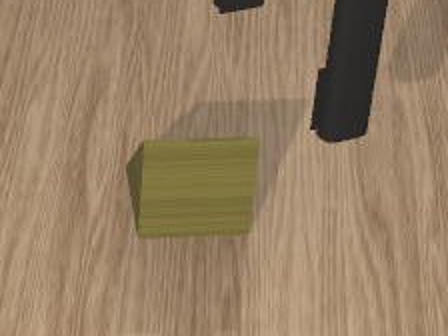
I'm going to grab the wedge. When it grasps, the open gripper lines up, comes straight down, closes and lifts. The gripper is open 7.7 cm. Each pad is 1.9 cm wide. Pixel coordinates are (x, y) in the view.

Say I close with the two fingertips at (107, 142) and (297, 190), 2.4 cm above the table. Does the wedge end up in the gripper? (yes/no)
yes
